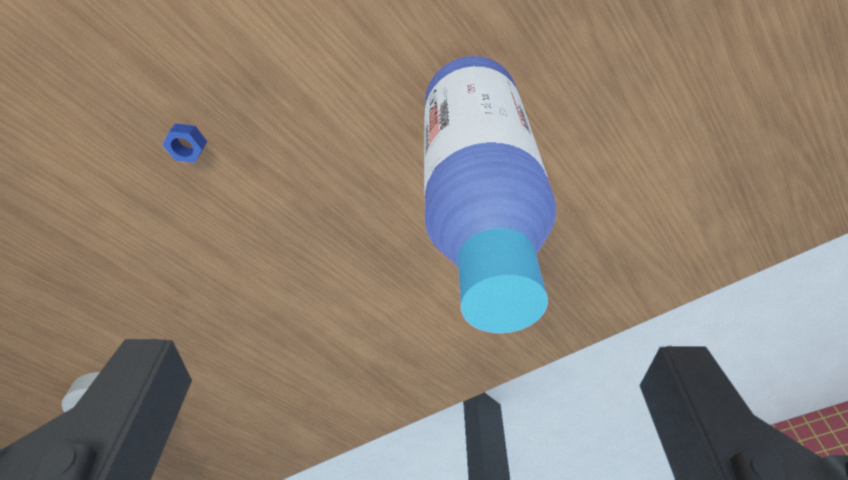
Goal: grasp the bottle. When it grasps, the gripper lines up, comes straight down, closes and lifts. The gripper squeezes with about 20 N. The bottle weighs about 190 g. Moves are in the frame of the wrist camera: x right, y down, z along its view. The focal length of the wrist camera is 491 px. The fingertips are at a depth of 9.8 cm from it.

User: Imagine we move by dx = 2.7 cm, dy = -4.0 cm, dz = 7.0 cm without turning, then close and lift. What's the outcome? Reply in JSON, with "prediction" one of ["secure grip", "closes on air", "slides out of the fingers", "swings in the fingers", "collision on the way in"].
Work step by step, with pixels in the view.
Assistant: Open fingertips: (362, 193) and (633, 198)
Their height above the table: 12.2 cm
Way in: clear.
The fingers overlap it by 0.2 cm from their tips.
They meet a corner or a slope.
That's too steep for friction to hold.
Answer: {"prediction": "slides out of the fingers"}
